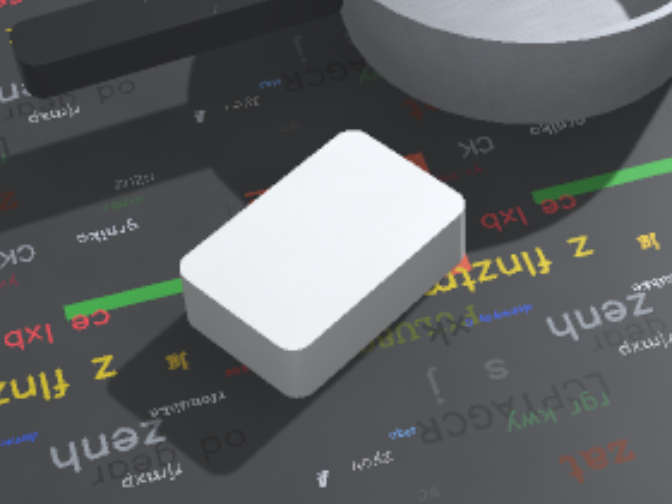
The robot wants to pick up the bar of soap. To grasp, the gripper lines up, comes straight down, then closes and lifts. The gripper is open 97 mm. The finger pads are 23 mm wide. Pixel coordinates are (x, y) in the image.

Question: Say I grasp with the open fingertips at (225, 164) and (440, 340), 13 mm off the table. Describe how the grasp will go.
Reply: It's held firmly, and lifts cleanly.
